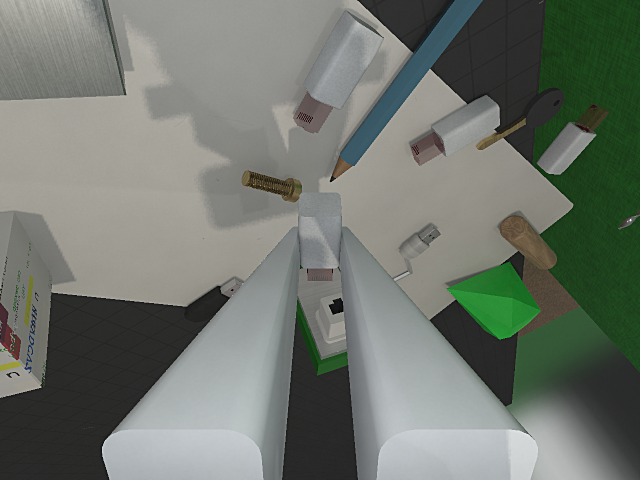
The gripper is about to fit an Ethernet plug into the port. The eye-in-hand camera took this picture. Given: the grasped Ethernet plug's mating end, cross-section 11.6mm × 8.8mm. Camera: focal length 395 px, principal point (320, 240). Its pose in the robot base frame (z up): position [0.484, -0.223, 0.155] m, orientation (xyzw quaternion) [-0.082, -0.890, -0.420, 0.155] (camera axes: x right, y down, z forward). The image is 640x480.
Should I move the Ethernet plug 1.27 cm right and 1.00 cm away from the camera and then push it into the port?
Not yet. Swing the Ethernet plug's tail end 3.3 deg right and 2.1 deg away from the camera, pivoting on its tip. Roll it 20.2 deg counterclockwise, as seen from its tail end. Then make that move, and guide it straight in.
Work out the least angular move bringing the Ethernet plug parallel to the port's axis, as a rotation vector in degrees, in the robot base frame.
[0, 0, -4]
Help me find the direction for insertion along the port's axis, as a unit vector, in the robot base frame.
[0.08, 1.00, 0.00]
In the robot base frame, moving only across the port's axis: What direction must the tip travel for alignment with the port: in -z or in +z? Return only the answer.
-z
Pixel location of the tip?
(320, 275)
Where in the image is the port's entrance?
(340, 306)
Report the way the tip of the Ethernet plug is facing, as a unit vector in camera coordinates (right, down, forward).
[0.00, 0.63, 0.77]
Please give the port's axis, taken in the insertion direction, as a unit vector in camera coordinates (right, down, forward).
[-0.06, 0.65, 0.75]
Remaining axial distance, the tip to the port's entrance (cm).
4.08 cm
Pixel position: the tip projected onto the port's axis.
(348, 263)
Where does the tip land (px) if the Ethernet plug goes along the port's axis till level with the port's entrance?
(315, 318)
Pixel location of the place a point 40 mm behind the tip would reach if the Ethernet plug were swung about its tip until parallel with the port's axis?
(326, 216)
